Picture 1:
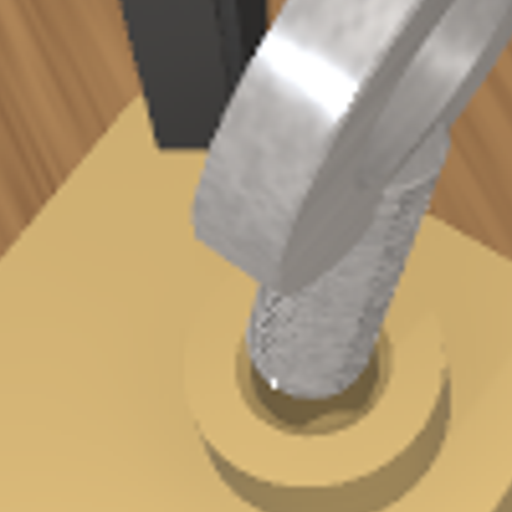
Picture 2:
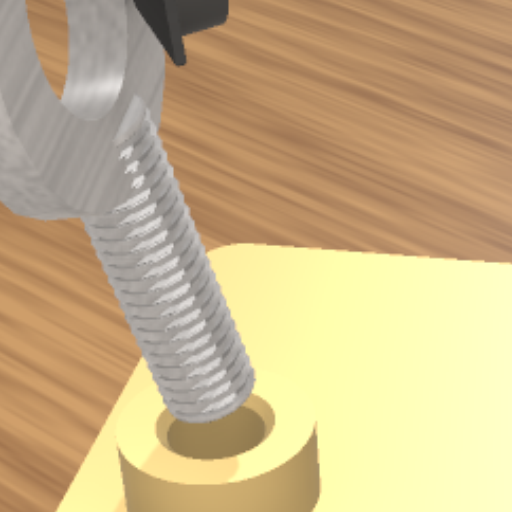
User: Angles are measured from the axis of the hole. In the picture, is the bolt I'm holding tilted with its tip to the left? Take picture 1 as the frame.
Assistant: Yes

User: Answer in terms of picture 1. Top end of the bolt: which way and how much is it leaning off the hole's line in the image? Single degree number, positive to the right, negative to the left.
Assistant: 14°
